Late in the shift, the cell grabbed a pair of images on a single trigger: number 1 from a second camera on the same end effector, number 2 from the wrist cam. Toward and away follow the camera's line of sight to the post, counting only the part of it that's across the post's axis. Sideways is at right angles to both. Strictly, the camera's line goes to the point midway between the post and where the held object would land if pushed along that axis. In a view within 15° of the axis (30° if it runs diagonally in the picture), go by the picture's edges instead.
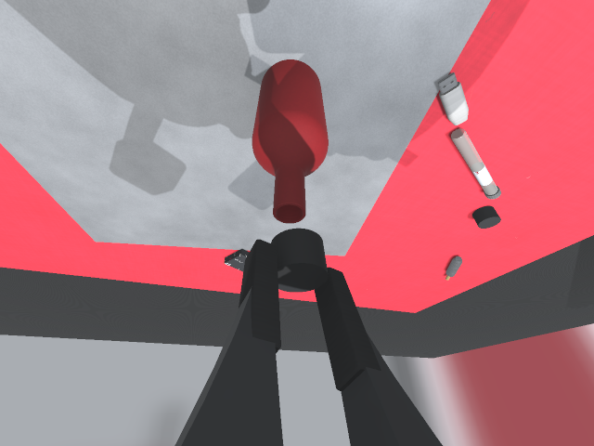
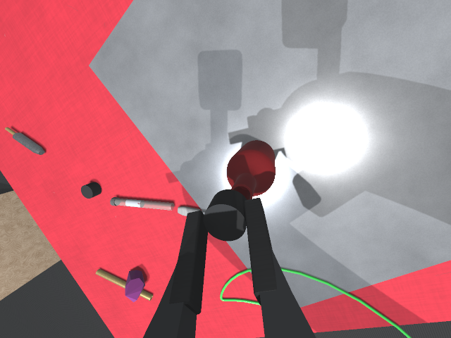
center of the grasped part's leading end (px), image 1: (296, 244)
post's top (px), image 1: (289, 214)
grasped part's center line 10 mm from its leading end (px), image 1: (298, 271)
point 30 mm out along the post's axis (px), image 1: (288, 299)
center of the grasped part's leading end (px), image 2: (230, 206)
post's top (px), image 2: (241, 195)
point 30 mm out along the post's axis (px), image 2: (226, 229)
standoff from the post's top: 12 mm
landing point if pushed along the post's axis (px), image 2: (235, 195)
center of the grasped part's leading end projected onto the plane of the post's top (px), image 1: (296, 216)
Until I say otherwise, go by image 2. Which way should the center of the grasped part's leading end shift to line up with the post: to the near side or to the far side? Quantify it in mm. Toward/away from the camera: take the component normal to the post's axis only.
near side, 2 mm
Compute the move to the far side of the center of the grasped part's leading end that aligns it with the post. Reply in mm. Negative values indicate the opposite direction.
-2
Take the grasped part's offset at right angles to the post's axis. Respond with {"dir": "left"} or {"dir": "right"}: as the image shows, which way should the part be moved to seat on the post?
{"dir": "right"}
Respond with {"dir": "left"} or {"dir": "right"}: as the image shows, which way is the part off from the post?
{"dir": "left"}
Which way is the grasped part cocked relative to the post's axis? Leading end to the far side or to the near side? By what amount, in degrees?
near side, 4°
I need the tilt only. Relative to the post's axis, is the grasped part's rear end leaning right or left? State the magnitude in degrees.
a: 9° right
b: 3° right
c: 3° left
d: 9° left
b
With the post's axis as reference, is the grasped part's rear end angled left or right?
right
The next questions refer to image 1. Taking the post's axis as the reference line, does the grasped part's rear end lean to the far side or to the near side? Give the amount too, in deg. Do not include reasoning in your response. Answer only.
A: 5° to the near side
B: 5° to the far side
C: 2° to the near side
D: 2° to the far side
A
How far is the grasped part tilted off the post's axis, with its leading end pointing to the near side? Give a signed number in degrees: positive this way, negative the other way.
-5
